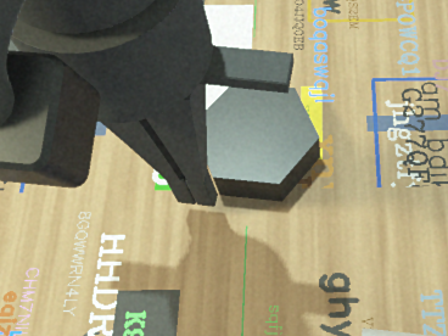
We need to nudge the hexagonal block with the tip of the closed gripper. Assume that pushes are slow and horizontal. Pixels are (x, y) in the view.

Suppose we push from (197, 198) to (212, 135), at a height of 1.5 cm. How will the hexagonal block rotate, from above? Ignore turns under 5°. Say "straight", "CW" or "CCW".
CW
